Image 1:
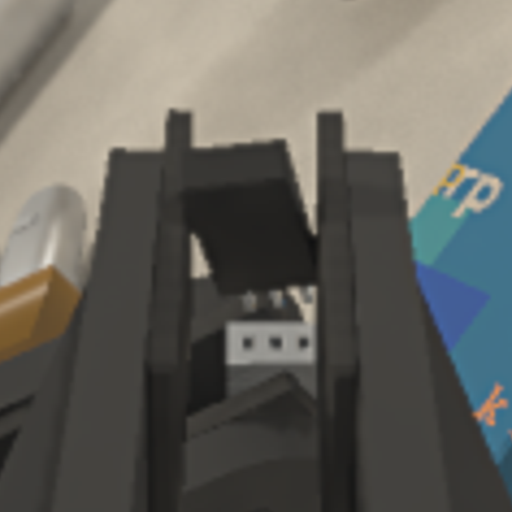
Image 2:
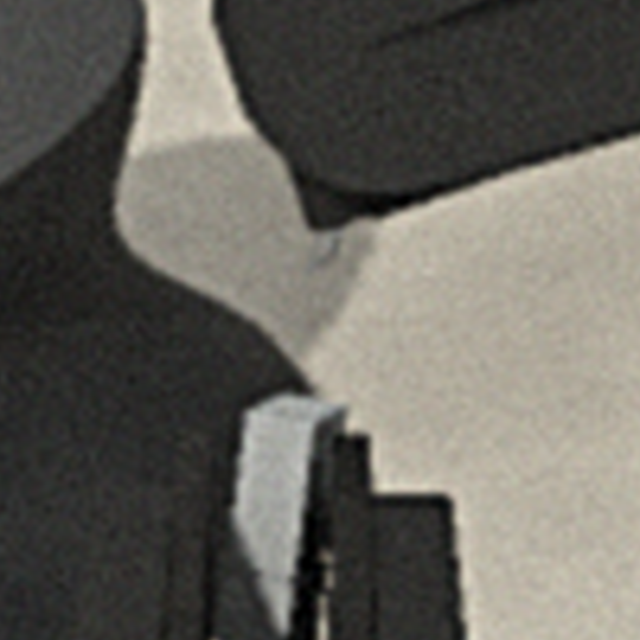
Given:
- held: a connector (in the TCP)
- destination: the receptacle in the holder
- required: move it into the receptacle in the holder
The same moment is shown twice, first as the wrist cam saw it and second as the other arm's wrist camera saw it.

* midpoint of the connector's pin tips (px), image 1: (278, 302)
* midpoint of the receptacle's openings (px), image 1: (277, 342)
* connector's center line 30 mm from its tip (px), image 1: (233, 169)
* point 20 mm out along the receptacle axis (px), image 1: (279, 233)
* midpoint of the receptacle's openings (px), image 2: (299, 408)
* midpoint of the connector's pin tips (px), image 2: (322, 264)
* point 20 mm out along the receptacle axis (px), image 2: (343, 59)
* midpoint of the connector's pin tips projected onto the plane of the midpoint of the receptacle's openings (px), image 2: (304, 409)
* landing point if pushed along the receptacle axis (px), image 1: (277, 345)

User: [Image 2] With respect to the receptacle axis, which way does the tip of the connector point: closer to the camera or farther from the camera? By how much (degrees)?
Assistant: farther, 9.3°

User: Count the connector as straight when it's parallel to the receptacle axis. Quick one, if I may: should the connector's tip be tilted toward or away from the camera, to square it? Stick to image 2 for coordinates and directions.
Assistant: Toward

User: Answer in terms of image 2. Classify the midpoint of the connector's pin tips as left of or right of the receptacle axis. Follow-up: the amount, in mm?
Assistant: right, 0.3 mm

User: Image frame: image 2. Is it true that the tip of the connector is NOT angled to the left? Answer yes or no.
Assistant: no

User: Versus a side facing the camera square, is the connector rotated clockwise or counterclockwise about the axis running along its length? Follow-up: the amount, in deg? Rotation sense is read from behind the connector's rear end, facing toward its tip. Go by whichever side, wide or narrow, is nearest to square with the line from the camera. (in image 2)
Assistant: Hard to tell from this view: probably between 17.0° clockwise and 13.0° counterclockwise. A closer look or another angle would help.

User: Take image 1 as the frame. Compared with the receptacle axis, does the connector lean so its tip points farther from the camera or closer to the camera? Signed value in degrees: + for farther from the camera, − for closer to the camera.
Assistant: 8.1

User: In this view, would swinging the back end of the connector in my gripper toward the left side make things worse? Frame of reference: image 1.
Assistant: Yes

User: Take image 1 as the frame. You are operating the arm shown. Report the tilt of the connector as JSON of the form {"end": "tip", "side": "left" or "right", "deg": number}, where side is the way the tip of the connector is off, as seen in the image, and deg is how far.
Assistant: {"end": "tip", "side": "right", "deg": 7.3}
